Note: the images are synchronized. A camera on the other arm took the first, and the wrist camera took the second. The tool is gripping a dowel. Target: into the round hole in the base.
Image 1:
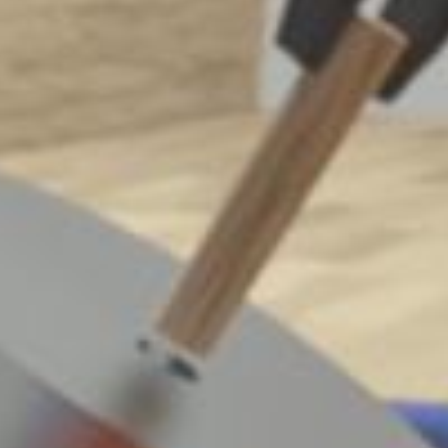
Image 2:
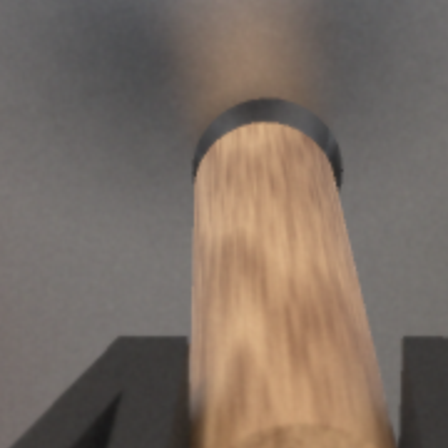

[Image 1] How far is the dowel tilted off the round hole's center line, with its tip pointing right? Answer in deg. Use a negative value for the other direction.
0
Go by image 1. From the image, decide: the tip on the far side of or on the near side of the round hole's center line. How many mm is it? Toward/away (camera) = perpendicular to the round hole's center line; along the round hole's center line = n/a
0 mm
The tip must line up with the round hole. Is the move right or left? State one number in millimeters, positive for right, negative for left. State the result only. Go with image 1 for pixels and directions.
0
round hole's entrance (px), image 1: (168, 360)
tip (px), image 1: (181, 338)
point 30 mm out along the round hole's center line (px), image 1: (267, 196)
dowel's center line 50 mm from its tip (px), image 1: (356, 49)
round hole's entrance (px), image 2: (267, 172)
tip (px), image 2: (265, 191)
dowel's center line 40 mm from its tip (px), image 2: (287, 402)
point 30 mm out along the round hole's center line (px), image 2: (282, 307)
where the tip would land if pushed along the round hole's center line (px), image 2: (263, 175)
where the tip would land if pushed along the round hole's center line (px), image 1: (167, 360)
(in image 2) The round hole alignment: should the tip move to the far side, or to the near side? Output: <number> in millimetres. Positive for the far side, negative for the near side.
0
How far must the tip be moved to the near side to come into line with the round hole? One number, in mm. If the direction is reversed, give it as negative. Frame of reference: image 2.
0
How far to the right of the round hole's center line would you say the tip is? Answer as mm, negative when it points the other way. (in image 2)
0
